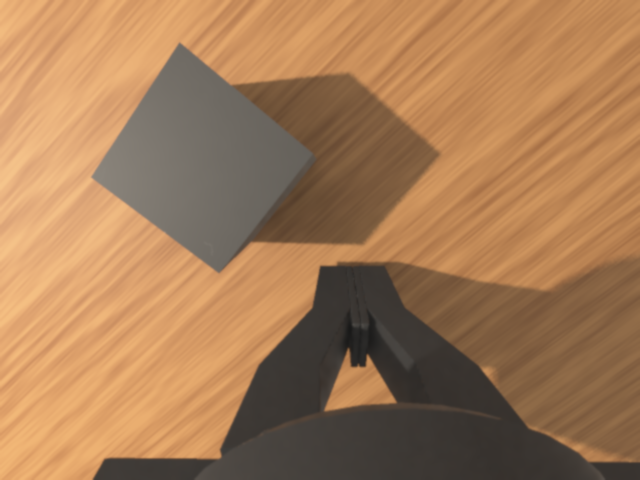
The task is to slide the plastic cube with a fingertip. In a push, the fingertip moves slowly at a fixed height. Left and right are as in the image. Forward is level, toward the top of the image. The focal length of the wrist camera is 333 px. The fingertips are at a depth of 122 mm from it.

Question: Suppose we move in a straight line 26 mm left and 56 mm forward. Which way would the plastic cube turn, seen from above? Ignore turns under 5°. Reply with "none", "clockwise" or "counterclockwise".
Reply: counterclockwise

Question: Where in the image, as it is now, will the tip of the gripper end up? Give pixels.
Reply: (276, 123)

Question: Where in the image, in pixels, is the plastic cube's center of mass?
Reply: (224, 166)

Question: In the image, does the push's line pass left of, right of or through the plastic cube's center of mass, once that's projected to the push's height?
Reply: Right of it

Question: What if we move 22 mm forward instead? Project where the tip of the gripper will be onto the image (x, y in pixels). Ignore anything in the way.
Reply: (352, 224)
